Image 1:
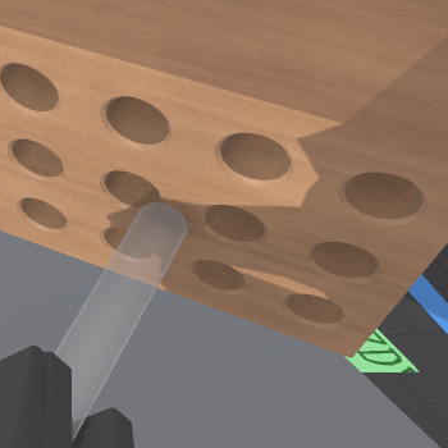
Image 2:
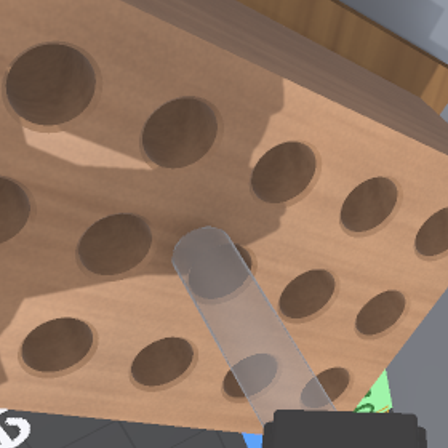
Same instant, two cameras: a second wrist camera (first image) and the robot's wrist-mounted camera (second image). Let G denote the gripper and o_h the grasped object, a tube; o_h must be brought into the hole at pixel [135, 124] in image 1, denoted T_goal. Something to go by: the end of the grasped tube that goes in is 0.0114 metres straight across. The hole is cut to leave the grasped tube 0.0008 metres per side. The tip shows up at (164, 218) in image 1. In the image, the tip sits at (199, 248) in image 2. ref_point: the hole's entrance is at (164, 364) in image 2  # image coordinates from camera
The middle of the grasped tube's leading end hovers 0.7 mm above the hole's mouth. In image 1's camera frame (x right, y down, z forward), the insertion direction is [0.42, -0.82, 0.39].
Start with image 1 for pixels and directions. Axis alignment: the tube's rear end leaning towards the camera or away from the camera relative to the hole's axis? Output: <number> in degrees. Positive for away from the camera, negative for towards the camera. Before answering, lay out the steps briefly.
If it were straight, the tube would be seen about 58° from end-on
It's seen about 54° from end-on
Its rear end leans 58 - 54 = 4° towards the camera, so its tip points away from the camera
So: -4
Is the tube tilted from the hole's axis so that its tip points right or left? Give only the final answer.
Right
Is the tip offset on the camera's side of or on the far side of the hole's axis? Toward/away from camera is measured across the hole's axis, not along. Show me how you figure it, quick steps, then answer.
Image 1: tip at (164, 218), hole at (135, 124)
Image 2: tip at (199, 248), hole at (164, 364)
Let g be the gap along the axis, d the offset away from image 1's camera, and s the offset to the right in image 1
s ≈ 13.8 mm
In image 1 it looks 15.6 mm out along the axis: 0.8 g + 0.6 d - 0.04 s = 15.6
In image 2 it looks -15.8 mm out along the axis: 0.75 g - 0.33 d - 0.57 s = -15.8
Solving: g = 0.8 mm, d = 25.9 mm
So: Far side
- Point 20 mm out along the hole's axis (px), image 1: (95, 204)
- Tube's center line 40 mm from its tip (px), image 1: (83, 361)
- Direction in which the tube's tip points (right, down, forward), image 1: [0.48, -0.75, 0.45]
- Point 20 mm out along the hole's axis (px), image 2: (202, 435)
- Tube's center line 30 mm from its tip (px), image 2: (270, 369)
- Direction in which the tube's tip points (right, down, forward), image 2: [-0.47, -0.71, 0.53]
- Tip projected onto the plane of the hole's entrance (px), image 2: (198, 245)
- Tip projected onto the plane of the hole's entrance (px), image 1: (166, 216)
